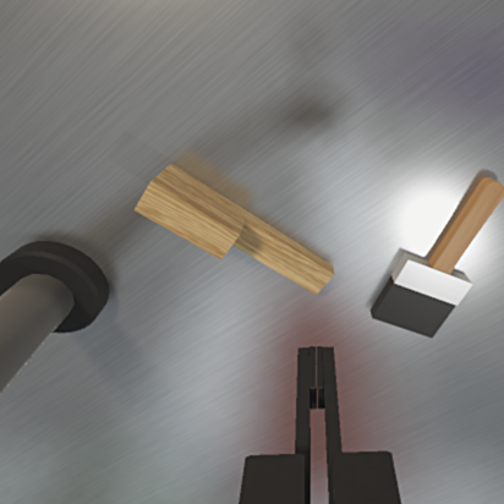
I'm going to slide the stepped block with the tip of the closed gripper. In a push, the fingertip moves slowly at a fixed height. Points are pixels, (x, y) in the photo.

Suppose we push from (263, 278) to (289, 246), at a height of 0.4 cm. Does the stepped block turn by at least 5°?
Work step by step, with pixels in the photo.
In the photo, it goes mostly up.
The center of mass is at (224, 225). Projected to the push's height, it's at (227, 218).
The push's line passes right of the center of mass.
Pushing up, right of the center of mass, turns it counterclockwise.
Answer: Yes.
